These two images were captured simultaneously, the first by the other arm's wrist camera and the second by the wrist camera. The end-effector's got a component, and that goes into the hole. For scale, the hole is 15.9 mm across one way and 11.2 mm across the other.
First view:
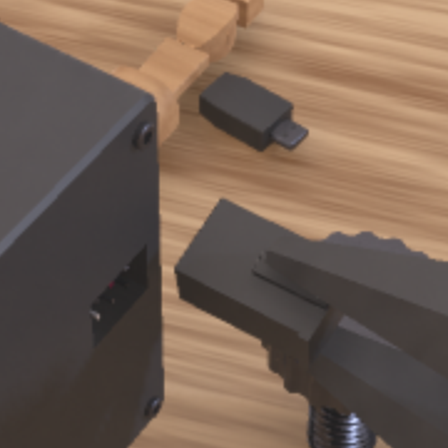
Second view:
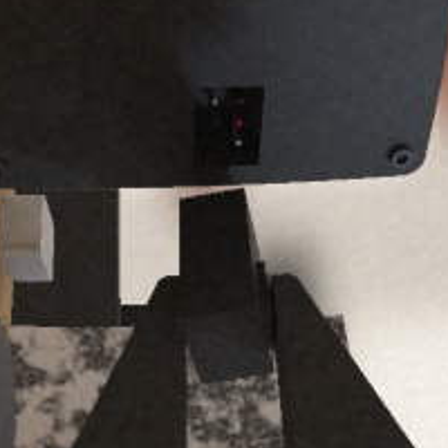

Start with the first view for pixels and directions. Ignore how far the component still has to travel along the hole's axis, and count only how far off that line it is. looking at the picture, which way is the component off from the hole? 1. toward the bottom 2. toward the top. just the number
2
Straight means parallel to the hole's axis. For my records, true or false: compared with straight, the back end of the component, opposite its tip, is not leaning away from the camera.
False
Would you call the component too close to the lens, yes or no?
No
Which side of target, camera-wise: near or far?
Far.
